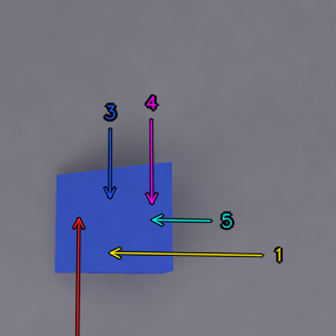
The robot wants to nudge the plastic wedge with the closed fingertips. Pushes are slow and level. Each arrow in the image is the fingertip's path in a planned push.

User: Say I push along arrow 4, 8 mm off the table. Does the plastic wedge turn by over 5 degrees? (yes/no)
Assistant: yes
